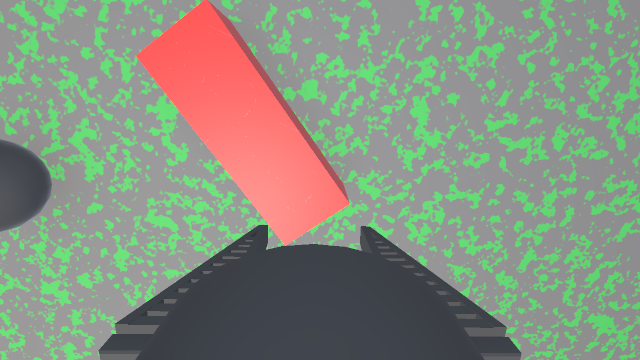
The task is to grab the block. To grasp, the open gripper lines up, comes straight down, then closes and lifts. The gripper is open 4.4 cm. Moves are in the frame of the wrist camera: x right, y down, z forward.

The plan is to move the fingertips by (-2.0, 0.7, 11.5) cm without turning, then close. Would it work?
No
